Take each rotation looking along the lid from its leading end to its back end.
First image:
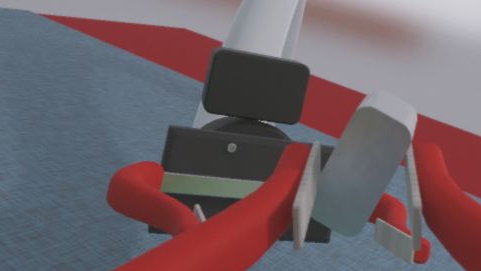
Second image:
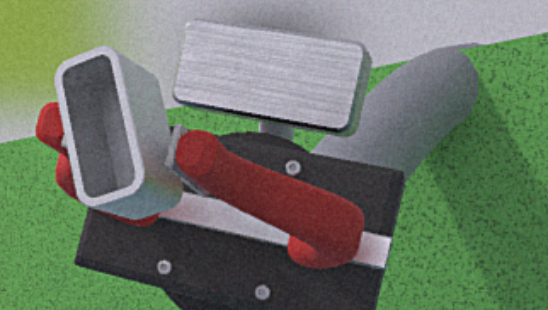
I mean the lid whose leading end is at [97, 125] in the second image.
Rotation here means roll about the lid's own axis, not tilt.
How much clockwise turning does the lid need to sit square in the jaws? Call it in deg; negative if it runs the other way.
28.2
